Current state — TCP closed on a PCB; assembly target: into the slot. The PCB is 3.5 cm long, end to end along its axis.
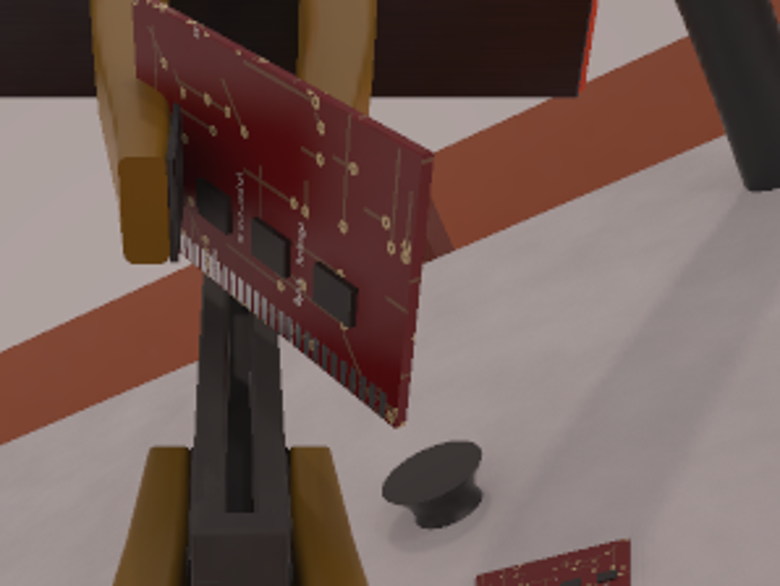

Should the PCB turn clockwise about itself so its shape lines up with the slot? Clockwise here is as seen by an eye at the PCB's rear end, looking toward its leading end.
Yes
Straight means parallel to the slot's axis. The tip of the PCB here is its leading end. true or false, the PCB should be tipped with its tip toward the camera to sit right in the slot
true
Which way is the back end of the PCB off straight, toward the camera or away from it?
Toward the camera, by 4°.
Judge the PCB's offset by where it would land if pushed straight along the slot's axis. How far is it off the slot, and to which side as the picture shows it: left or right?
3 mm to the right
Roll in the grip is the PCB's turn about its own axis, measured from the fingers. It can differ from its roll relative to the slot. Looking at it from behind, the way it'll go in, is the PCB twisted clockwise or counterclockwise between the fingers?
counterclockwise
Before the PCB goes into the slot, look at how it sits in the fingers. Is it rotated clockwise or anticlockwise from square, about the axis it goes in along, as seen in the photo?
It's rotated anticlockwise from square.
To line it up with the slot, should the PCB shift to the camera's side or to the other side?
the camera's side
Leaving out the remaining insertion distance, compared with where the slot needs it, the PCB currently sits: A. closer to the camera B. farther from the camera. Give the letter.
B
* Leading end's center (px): (259, 313)
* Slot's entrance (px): (239, 364)
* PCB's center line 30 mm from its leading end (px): (260, 101)
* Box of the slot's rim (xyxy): [226, 261, 253, 509]
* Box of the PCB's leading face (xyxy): [148, 225, 400, 426]
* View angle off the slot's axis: 60°
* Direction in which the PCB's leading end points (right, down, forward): [-0.01, 0.78, 0.62]
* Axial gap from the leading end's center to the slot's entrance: 2 mm
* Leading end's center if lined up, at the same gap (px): (239, 348)
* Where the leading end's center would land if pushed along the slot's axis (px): (259, 329)
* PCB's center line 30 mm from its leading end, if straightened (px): (260, 95)
